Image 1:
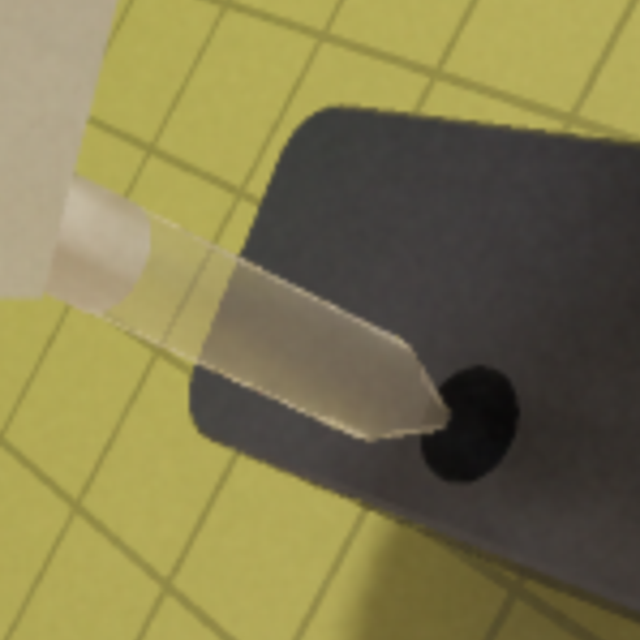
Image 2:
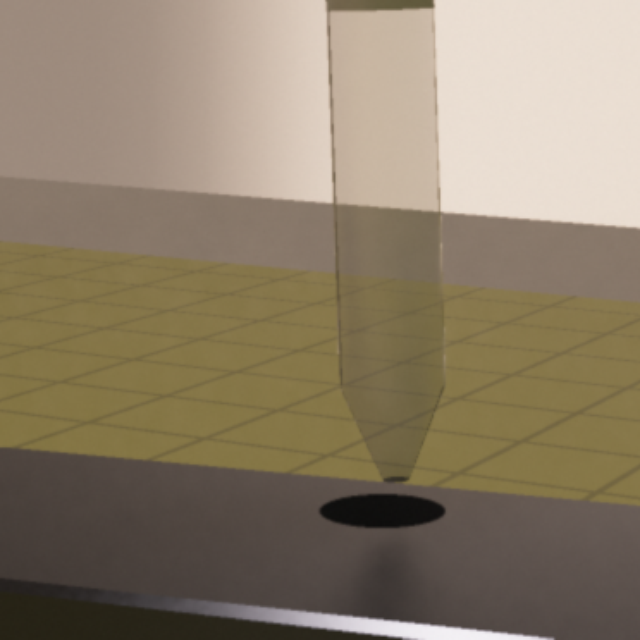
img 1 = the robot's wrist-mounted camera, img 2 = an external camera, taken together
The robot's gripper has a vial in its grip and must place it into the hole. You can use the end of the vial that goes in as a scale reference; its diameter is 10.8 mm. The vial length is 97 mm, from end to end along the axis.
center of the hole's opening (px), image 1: (468, 424)
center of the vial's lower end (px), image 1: (438, 417)
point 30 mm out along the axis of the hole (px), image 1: (267, 326)
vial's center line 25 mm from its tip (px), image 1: (277, 339)
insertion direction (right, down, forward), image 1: [0.78, 0.39, 0.49]
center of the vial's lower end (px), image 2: (396, 479)
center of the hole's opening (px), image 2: (382, 510)
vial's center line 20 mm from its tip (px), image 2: (389, 286)
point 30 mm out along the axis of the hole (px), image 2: (385, 220)
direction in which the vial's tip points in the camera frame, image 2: [0.03, 1.00, 0.09]
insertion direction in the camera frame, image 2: [-0.01, 0.99, 0.10]
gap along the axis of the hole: 3 mm
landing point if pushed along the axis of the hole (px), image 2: (395, 509)
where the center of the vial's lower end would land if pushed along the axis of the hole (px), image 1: (458, 427)
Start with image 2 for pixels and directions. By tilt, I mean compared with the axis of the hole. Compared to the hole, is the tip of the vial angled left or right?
Right.
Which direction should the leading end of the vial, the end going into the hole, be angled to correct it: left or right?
left
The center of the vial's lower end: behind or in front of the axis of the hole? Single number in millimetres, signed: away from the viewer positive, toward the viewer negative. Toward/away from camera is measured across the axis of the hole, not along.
0
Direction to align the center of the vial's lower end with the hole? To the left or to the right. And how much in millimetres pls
left, 1 mm
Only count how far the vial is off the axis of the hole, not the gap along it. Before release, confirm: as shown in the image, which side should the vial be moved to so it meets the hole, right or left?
Left
